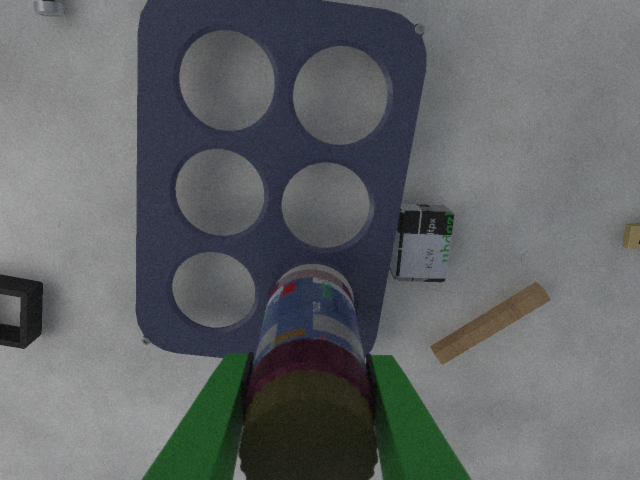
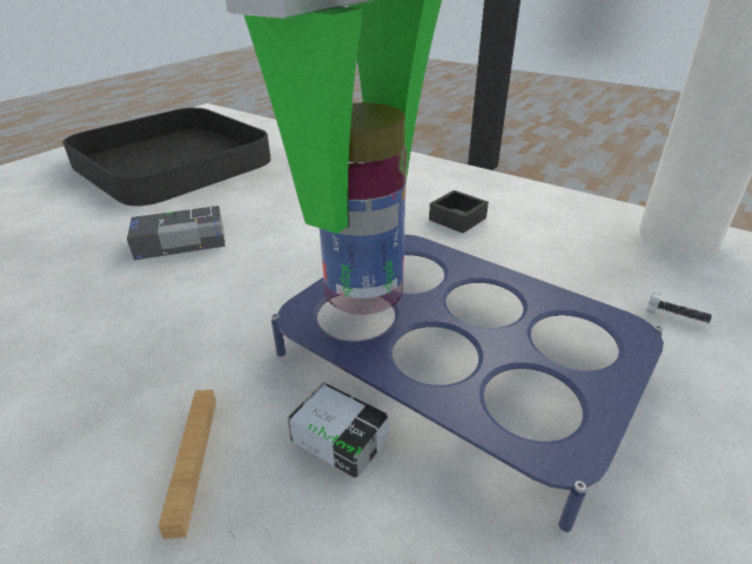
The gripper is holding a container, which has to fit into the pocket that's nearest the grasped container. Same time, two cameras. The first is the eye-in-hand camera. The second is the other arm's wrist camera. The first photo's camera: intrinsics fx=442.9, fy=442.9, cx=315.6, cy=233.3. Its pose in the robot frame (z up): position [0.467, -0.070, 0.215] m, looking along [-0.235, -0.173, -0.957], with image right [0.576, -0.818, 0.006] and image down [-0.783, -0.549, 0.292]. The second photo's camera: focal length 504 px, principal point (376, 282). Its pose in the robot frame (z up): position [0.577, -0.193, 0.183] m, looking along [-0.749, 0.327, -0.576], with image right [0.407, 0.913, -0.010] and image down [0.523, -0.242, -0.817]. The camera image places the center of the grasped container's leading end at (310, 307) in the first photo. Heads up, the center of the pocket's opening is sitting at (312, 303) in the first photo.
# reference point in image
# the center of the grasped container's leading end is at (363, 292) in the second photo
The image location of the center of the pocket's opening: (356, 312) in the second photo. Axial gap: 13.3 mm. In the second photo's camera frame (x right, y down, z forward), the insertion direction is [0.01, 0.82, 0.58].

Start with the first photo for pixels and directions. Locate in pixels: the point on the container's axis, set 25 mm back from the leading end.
(310, 336)

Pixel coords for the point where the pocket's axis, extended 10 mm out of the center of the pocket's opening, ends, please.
(312, 313)

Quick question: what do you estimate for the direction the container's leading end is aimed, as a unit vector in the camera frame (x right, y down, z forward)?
[-0.01, -0.29, 0.96]

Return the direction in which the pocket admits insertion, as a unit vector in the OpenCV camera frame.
[-0.01, -0.29, 0.96]

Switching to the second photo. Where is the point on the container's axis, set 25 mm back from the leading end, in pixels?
(362, 248)

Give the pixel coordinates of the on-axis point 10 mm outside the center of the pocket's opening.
(355, 296)

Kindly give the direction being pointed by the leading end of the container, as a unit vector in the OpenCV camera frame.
[0.01, 0.82, 0.58]

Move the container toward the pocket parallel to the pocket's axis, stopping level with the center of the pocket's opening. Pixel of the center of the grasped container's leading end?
(364, 314)

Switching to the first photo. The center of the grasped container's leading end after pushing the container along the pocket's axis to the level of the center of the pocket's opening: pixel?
(310, 294)

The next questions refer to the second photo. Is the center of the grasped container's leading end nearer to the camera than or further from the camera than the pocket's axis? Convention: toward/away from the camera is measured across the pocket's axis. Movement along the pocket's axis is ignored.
nearer

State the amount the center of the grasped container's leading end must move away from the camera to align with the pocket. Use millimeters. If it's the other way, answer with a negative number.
1.7

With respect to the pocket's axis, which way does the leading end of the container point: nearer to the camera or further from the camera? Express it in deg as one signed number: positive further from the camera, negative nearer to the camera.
0

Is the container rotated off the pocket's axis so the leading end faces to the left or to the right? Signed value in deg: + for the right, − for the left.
0

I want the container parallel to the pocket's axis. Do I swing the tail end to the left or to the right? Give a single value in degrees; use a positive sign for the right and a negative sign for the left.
0
